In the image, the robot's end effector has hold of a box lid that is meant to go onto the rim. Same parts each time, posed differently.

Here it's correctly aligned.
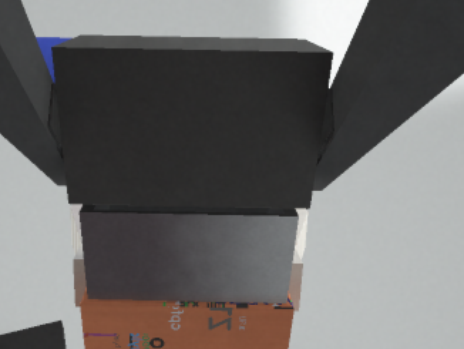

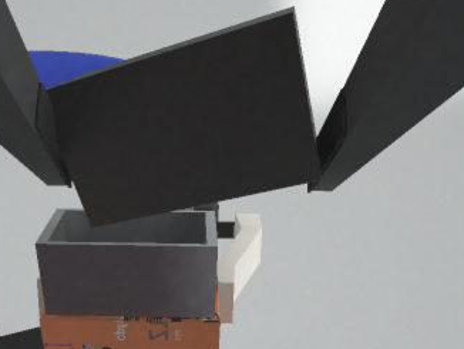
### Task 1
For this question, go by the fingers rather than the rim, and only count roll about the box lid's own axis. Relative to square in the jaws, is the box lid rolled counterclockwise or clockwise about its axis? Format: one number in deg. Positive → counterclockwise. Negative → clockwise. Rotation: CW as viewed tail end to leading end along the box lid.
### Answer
-10.9
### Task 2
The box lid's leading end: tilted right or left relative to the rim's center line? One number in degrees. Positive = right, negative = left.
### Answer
16.9

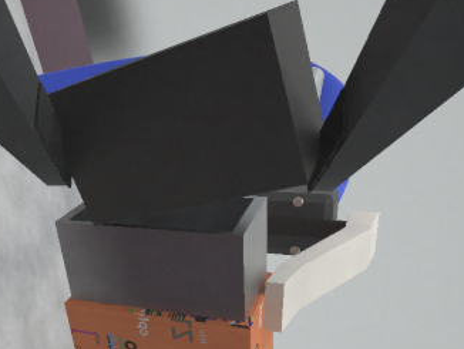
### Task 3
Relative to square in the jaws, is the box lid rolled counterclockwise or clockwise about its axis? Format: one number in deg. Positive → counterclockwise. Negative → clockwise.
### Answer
-21.2
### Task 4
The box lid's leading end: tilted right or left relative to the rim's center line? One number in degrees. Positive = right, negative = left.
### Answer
14.3

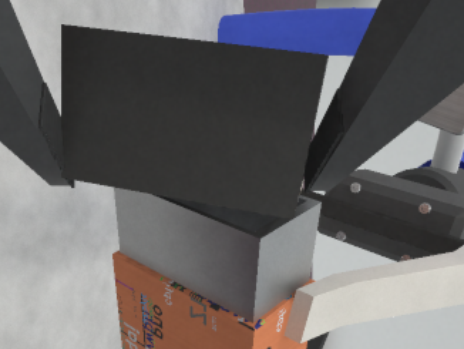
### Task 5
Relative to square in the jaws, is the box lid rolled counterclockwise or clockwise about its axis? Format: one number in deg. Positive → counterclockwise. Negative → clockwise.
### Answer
-14.4
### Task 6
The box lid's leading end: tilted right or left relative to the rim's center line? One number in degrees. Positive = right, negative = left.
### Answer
-6.3

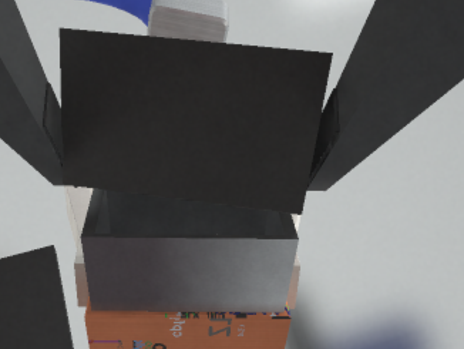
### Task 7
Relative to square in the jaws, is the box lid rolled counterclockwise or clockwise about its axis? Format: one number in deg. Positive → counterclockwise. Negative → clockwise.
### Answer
-8.5
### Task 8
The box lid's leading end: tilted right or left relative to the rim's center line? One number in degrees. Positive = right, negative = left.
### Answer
-3.5

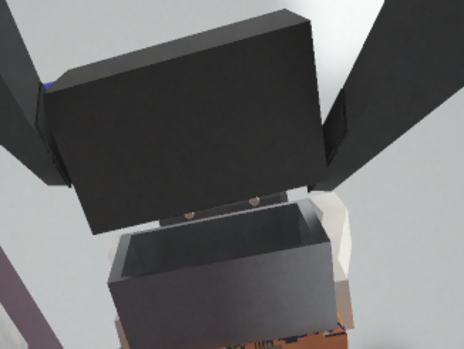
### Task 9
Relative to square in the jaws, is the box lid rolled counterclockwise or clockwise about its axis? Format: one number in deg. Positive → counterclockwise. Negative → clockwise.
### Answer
0.5
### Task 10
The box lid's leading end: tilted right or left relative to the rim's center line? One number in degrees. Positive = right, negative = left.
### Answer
2.0

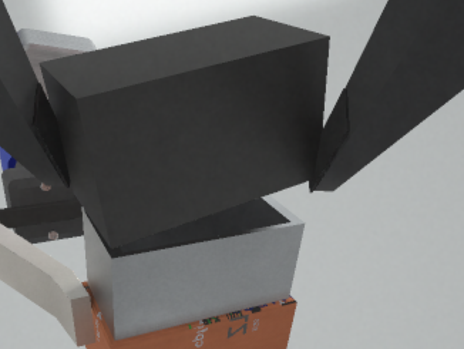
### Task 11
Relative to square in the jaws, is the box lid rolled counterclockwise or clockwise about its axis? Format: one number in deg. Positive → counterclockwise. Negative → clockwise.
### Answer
26.8
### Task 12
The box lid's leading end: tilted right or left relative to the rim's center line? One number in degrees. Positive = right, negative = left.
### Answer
8.2

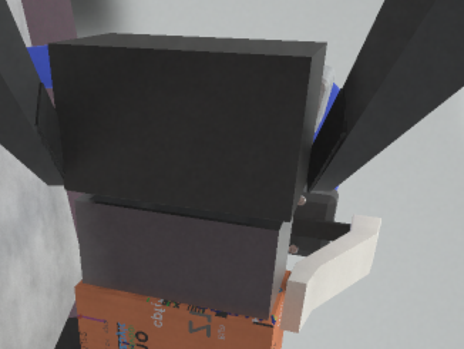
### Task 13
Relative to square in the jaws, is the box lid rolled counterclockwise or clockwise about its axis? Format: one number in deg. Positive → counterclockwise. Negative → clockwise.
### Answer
-18.2
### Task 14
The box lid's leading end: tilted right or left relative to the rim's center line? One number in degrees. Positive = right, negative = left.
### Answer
0.2
